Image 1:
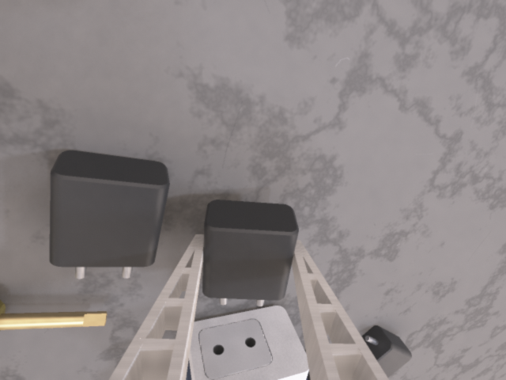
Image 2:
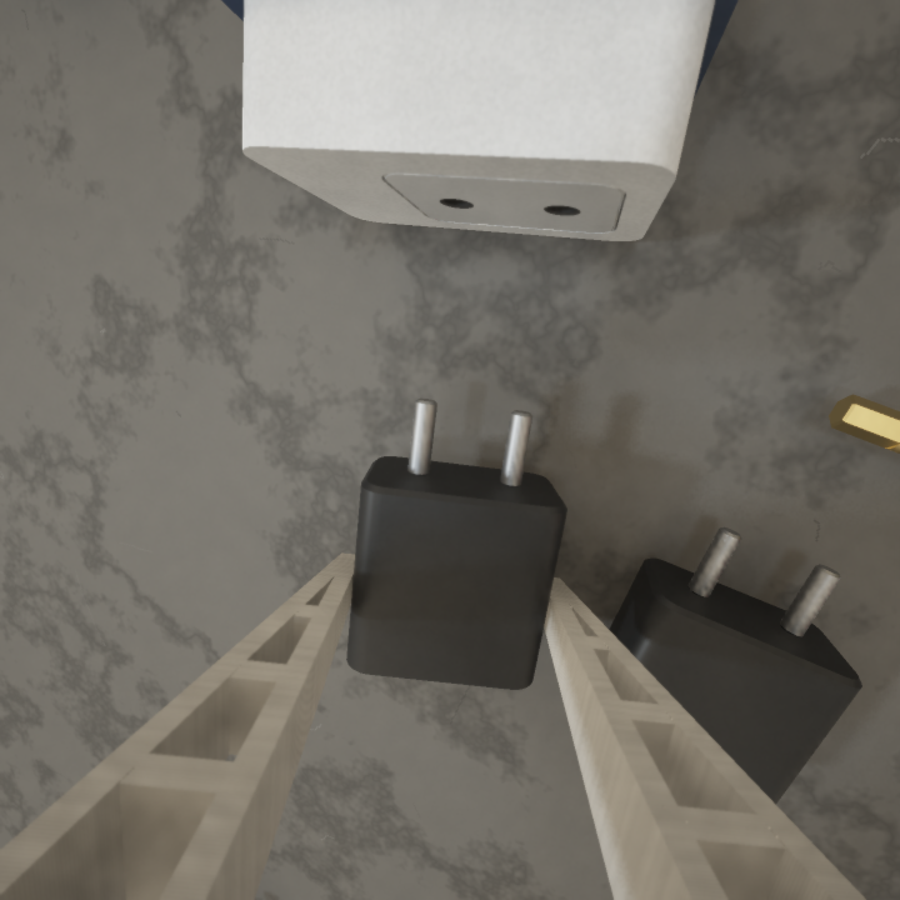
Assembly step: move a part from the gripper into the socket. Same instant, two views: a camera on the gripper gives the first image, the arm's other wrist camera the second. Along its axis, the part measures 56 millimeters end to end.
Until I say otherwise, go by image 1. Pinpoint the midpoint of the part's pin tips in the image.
[241, 302]
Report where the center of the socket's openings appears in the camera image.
[234, 346]
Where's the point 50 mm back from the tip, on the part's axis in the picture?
[250, 225]
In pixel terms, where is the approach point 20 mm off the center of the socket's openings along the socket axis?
[237, 323]
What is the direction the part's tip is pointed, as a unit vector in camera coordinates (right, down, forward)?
[-0.11, 0.87, 0.48]
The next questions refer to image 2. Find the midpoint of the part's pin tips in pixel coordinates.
[474, 406]
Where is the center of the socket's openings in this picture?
[508, 207]
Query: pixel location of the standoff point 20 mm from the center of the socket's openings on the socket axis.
[491, 322]
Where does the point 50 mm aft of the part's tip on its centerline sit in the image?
[443, 626]
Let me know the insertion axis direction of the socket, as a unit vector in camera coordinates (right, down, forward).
[0.13, -0.96, -0.25]
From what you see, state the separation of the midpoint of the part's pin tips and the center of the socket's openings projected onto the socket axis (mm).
36.0 mm
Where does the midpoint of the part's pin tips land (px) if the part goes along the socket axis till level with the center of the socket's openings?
[502, 206]
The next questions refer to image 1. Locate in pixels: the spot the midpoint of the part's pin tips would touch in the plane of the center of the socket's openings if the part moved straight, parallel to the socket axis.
[236, 345]
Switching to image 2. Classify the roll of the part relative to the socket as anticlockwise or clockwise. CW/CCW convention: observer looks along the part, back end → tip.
Clockwise
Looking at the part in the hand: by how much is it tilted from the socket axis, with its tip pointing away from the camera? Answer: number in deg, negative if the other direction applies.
0
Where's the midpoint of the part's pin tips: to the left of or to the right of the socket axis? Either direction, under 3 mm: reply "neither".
neither
